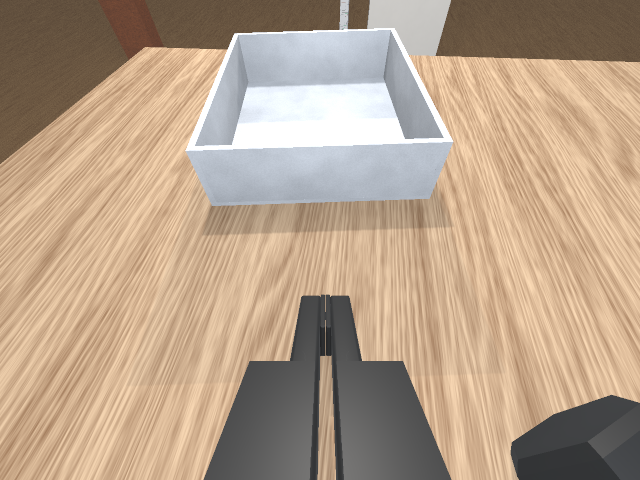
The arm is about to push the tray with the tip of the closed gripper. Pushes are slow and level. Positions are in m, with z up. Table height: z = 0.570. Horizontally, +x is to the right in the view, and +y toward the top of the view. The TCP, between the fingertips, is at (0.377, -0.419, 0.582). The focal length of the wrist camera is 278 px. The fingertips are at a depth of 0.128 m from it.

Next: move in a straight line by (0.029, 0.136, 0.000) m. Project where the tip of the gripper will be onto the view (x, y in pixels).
(361, 134)

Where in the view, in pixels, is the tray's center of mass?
(317, 112)

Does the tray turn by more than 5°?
Yes.

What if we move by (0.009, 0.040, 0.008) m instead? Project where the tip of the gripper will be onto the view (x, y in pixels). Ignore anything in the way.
(341, 228)

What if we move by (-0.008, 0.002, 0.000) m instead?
(307, 303)

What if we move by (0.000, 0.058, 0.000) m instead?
(324, 211)

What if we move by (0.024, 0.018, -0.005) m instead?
(371, 277)

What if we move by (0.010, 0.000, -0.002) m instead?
(346, 308)
